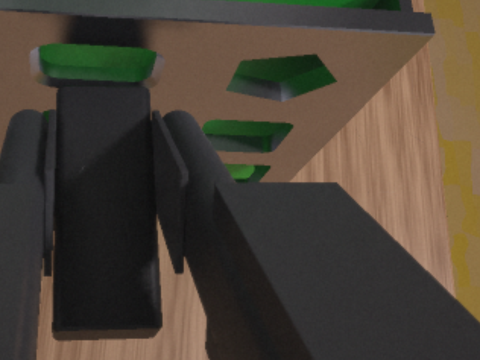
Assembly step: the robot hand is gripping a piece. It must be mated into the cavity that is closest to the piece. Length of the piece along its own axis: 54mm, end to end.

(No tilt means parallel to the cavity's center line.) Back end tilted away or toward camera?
toward
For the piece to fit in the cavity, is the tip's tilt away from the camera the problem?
Yes
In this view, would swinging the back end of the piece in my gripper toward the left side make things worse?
No
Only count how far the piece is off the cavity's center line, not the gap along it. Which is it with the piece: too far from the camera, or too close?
Too far from the camera, 3 mm.
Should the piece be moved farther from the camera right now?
No
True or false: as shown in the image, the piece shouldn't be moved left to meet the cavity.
False
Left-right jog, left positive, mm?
2 mm
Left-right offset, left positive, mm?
-2 mm
